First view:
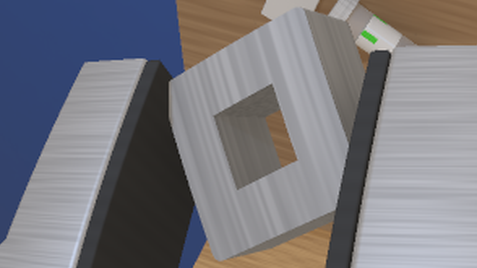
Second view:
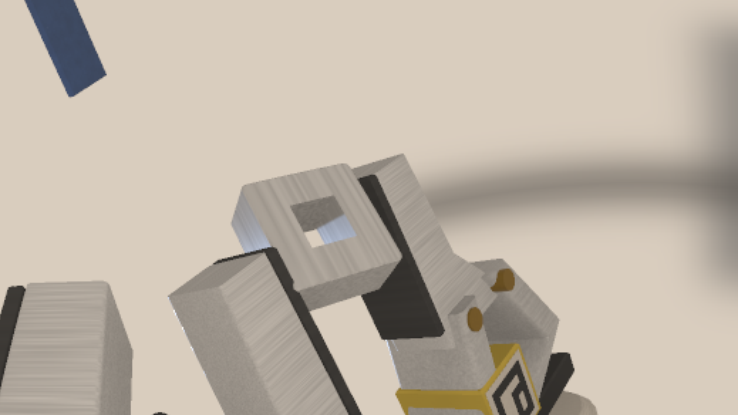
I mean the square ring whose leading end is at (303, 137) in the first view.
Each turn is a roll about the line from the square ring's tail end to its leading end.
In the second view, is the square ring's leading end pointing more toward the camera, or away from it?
toward

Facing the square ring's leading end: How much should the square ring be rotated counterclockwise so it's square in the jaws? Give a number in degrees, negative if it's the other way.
22
